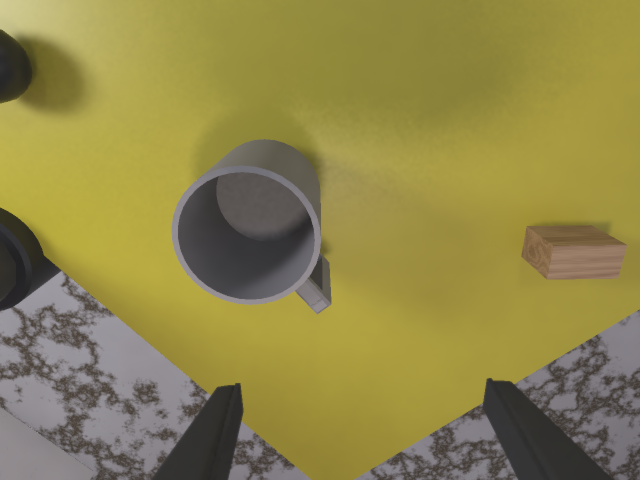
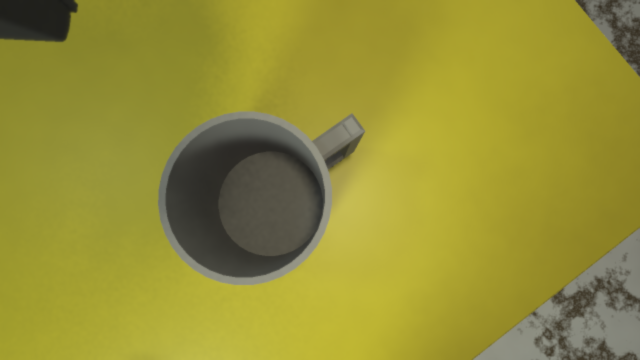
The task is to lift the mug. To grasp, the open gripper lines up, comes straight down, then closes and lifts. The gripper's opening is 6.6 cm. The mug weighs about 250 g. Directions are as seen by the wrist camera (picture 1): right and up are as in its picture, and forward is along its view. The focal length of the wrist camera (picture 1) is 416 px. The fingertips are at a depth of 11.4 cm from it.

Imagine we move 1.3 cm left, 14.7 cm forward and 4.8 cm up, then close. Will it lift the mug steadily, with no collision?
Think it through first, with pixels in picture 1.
Open fingertips: (265, 232) and (370, 230)
Their height above the table: 7.1 cm
Way in: clear.
The fingers overlap it by 2.7 cm from their tips.
Width at the pads: 0.4 cm
Once gripped, the pads press on it about 10° from head-on.
Weight: about 250 g
Center of mass: (265, 216), 3.6 cm horizontally from the middle of where it's gripped
The pads can hold that.
Answer: Yes

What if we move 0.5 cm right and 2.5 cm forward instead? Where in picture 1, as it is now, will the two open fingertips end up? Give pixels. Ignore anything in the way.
(270, 368) and (469, 365)

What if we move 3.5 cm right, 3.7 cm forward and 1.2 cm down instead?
(358, 391) and (542, 388)

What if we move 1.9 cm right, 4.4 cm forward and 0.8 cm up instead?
(313, 331) and (487, 328)

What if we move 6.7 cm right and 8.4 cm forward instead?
(416, 330) and (555, 327)

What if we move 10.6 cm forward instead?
(279, 321) and (404, 318)

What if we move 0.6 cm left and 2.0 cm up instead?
(221, 322) and (463, 318)

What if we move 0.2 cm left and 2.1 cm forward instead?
(247, 372) and (451, 368)
